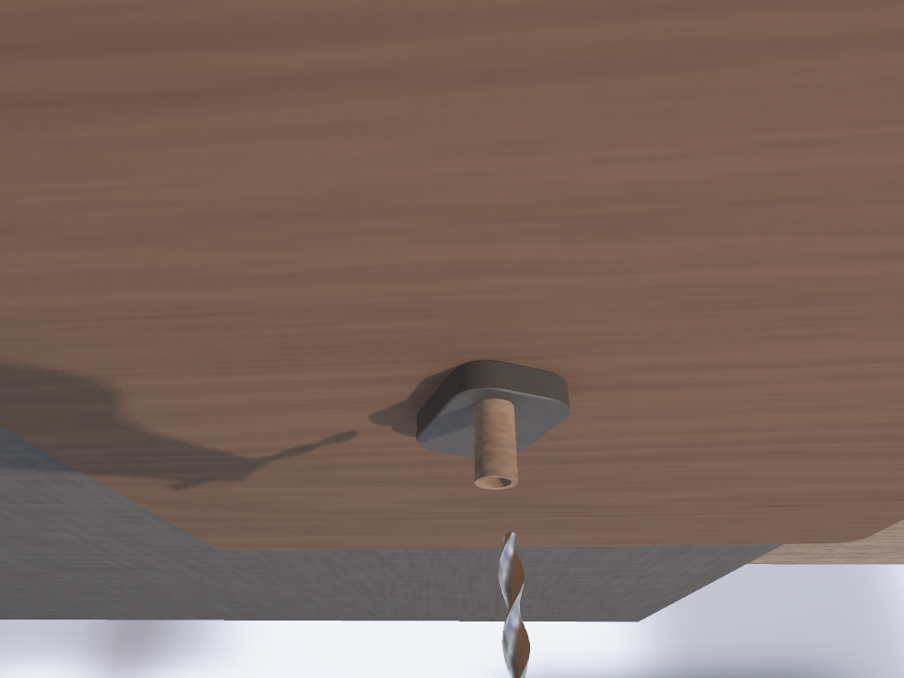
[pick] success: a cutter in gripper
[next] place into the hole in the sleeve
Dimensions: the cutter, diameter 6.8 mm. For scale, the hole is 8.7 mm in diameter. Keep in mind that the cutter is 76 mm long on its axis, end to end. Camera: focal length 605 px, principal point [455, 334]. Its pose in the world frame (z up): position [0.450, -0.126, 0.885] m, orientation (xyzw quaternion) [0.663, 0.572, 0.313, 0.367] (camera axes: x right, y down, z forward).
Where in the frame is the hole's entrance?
[496, 482]
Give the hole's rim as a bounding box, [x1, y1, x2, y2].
[481, 477, 511, 487]
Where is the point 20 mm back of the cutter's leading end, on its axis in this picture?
[514, 614]
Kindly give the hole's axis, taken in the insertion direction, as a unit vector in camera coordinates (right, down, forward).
[0.00, -0.85, 0.53]
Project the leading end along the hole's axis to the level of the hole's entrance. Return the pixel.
[506, 482]
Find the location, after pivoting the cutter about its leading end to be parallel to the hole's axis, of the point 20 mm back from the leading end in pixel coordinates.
[512, 617]
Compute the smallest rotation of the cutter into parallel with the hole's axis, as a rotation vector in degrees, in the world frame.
[2, 10, 0]
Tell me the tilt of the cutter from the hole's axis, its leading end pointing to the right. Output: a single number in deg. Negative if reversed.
-1
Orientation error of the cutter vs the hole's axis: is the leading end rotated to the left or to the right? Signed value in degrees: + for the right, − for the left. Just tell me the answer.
-1
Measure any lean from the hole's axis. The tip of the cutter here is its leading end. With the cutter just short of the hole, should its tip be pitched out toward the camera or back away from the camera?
Out toward the camera
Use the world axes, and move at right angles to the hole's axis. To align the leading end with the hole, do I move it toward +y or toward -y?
-y
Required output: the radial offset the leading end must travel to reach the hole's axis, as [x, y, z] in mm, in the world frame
[-0.4, -3.0, 0.0]
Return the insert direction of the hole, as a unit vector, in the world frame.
[0.00, 0.00, -1.00]
